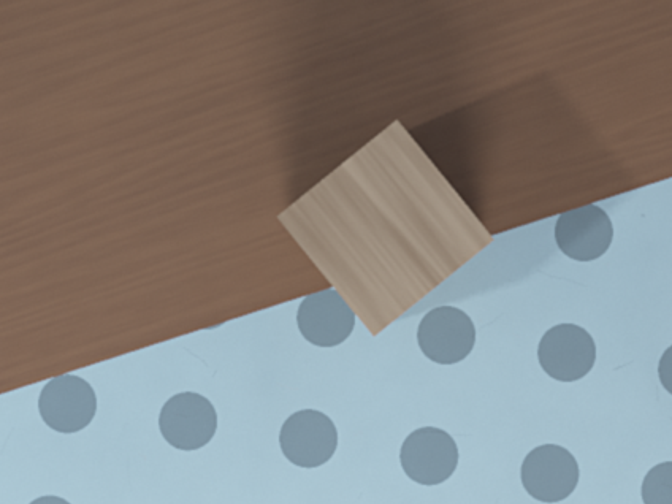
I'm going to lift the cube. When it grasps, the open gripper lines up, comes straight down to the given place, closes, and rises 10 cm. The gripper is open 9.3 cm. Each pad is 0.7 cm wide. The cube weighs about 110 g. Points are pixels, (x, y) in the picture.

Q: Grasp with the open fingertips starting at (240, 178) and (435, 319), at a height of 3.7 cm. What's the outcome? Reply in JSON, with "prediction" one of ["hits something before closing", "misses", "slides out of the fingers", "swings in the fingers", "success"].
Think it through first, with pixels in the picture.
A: Way in: clear.
The fingers overlap it by 2.0 cm from their tips.
Width at the pads: 6.0 cm
Once gripped, the pads press on it about 10° from head-on.
Weight: about 110 g
Center of mass: (385, 229), 1.9 cm horizontally from the middle of where it's gripped
The pads can hold that.
Answer: {"prediction": "success"}
